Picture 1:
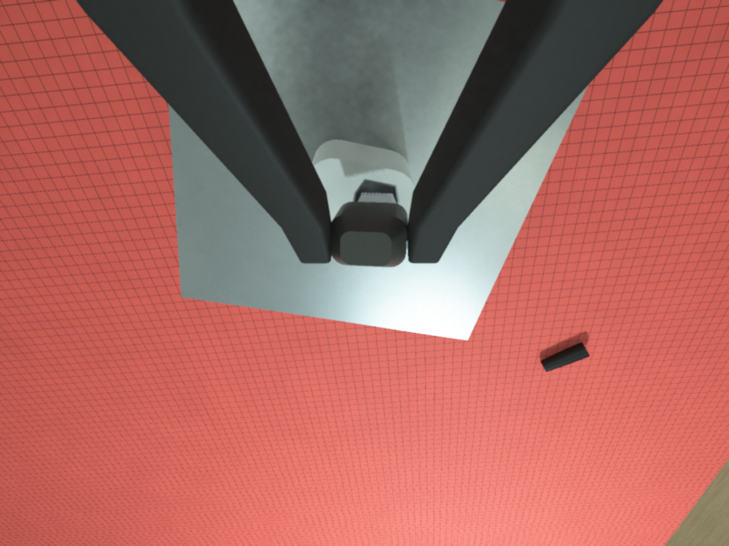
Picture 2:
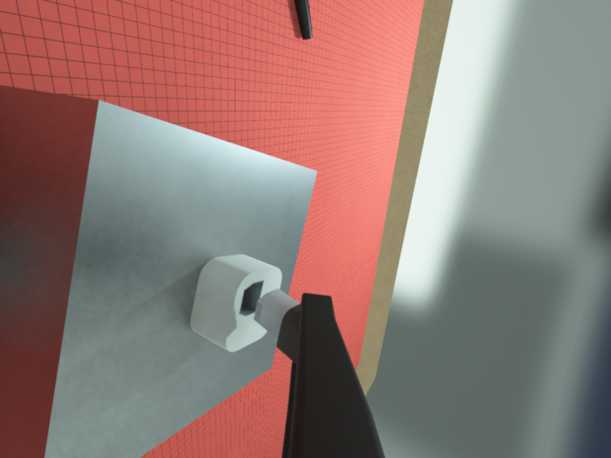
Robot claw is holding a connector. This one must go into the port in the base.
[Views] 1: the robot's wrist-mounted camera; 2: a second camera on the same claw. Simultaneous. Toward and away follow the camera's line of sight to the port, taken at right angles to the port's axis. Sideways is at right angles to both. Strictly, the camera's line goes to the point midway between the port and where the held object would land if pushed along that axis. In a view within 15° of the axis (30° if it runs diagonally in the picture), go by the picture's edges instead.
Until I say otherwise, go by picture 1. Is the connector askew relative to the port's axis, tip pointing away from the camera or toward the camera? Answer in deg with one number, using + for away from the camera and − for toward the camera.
10

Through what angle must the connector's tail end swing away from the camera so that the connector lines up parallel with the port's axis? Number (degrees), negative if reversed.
10

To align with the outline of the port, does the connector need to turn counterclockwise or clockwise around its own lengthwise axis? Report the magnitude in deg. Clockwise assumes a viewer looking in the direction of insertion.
12 degrees clockwise

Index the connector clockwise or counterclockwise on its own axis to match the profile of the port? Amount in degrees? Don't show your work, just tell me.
12 degrees clockwise

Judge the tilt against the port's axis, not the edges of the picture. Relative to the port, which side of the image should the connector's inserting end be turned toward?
Left

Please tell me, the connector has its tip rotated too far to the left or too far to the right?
Too far to the right.

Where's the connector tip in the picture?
(376, 210)

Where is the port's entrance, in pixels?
(376, 200)

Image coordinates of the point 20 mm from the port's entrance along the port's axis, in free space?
(377, 224)

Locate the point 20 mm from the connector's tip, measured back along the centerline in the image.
(371, 228)

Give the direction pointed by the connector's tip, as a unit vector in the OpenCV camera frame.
[0.10, -0.41, 0.91]

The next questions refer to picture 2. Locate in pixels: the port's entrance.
(251, 299)

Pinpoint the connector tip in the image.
(265, 305)

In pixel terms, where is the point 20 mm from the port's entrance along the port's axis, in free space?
(284, 314)

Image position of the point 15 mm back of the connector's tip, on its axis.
(287, 322)

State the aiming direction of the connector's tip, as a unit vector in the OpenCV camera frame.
[-0.74, -0.39, 0.54]

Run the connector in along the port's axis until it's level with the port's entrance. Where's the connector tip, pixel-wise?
(251, 298)

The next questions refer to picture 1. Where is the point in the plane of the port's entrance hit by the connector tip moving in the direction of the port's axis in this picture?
(376, 200)

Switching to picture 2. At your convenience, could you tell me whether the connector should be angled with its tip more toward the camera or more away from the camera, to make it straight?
Toward
